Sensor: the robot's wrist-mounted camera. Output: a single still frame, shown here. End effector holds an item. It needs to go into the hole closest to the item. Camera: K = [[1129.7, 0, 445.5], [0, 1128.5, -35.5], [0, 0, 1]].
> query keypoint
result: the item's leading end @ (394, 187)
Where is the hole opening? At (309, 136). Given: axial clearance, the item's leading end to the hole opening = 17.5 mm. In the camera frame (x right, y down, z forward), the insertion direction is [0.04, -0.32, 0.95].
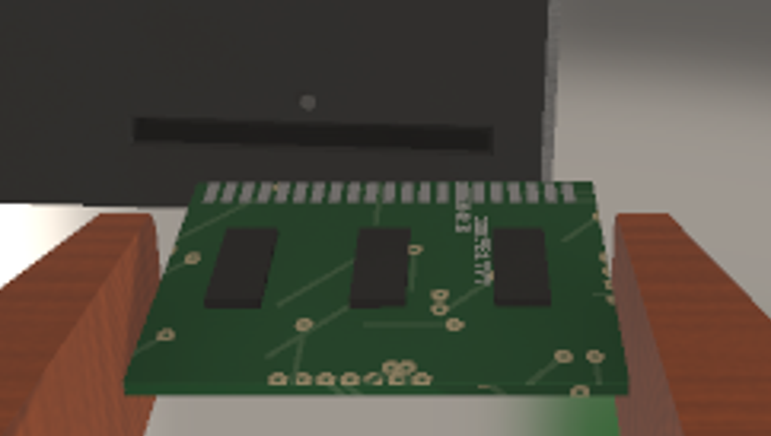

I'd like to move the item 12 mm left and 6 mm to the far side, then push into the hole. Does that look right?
Not yet. Tilt the item's tail end 2° left and 4° to the near side, pivoting on its leading end. Then make that move, and slide it straight in.
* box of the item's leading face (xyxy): [200, 180, 589, 193]
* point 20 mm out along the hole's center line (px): (283, 218)
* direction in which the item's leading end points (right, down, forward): [0.01, -0.39, 0.92]
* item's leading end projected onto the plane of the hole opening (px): (405, 117)
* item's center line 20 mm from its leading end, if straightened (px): (378, 291)
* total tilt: 4°
